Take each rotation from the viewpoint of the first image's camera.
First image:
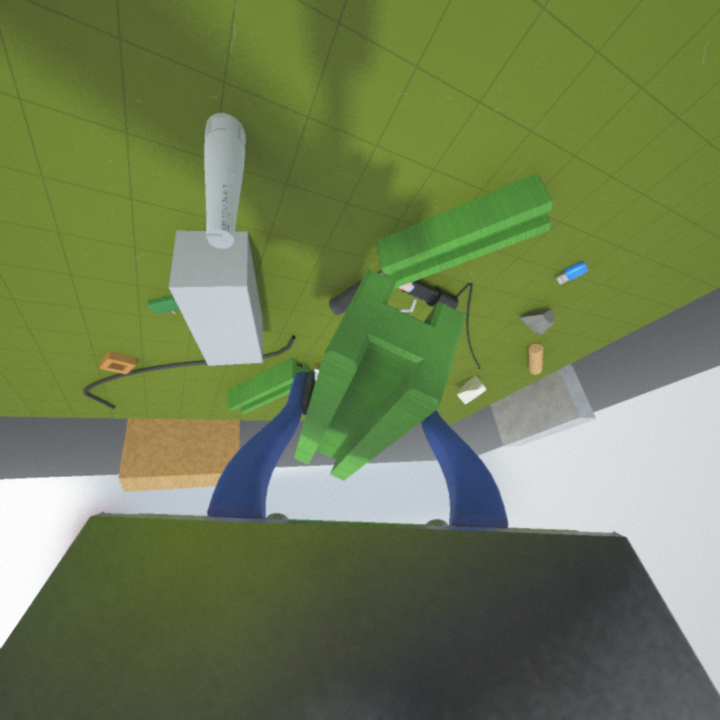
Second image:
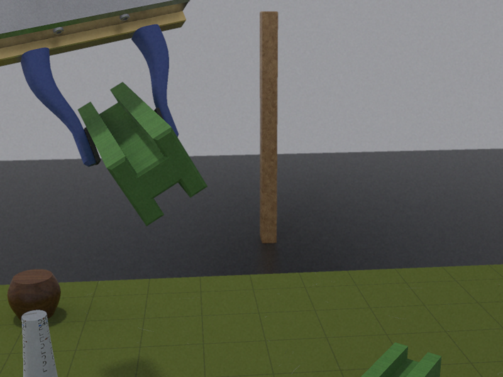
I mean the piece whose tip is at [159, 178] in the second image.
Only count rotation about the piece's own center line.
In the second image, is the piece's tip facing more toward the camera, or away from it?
Toward
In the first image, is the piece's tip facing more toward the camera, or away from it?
Away
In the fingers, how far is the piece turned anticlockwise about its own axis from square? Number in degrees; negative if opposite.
-20
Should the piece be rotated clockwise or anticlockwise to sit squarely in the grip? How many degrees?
20° anticlockwise
